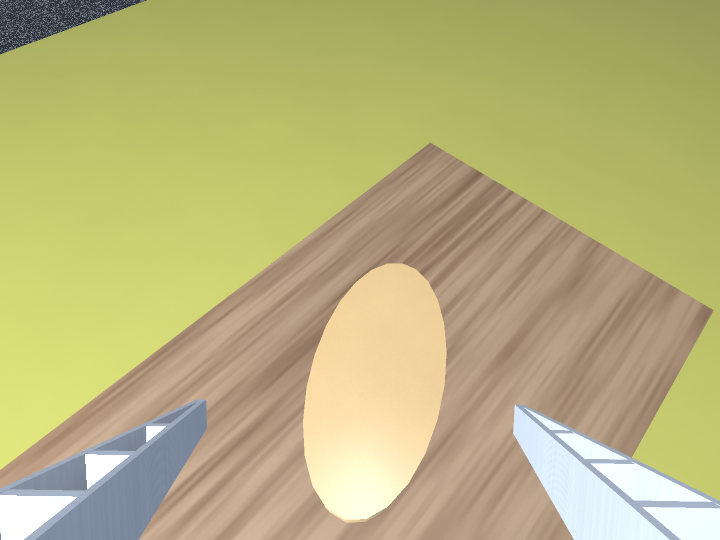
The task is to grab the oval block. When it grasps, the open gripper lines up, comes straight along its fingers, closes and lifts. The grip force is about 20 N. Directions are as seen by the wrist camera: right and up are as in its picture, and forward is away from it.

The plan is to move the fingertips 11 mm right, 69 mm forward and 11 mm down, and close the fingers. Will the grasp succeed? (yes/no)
yes

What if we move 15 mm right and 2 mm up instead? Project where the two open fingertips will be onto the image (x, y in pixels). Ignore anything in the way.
[251, 407] and [558, 412]

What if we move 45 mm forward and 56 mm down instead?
[243, 503] and [477, 507]

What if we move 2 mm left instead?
[201, 413] and [508, 419]

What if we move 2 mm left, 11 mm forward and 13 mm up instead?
[211, 366] and [496, 371]
